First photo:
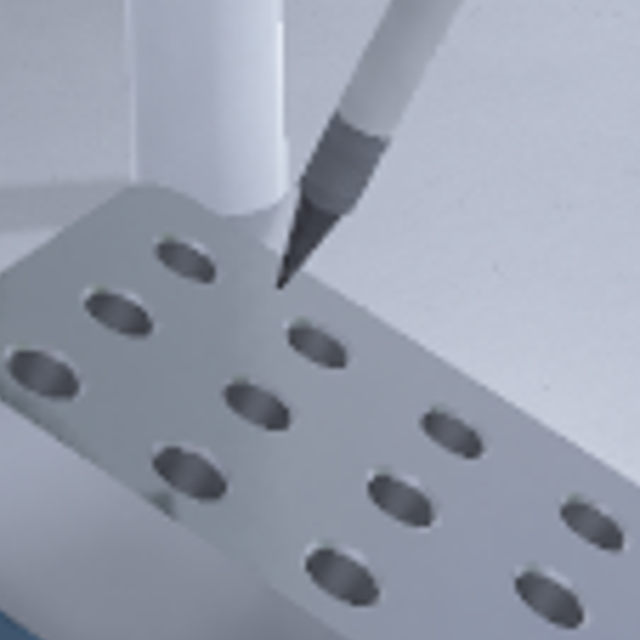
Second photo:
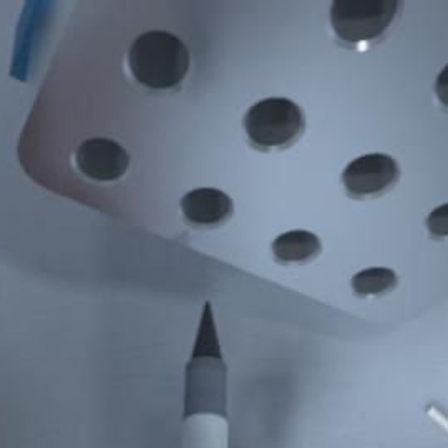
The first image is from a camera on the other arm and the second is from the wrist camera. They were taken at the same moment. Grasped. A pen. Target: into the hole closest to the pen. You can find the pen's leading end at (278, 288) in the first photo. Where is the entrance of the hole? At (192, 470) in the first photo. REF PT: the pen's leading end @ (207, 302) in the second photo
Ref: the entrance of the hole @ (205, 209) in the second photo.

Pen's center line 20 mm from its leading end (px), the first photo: (342, 163)
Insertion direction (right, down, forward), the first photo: [-0.37, 0.77, 0.51]
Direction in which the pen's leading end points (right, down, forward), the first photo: [-0.35, 0.78, 0.52]
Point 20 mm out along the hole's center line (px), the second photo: (206, 283)
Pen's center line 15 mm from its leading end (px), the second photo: (206, 368)
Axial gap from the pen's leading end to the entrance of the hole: 28 mm
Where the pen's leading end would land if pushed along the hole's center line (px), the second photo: (206, 192)
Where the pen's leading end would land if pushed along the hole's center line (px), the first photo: (190, 448)

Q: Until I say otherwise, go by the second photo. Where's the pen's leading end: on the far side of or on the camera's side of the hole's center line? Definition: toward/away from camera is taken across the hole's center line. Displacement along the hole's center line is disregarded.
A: Camera's side

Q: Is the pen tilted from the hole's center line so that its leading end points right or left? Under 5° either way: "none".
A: none
